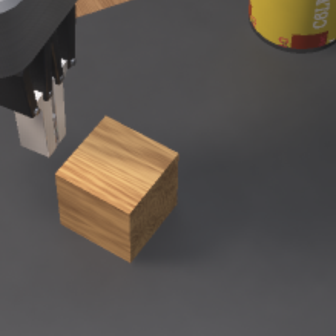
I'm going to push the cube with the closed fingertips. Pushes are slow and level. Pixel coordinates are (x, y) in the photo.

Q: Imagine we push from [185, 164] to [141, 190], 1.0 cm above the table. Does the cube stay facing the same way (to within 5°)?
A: Yes.
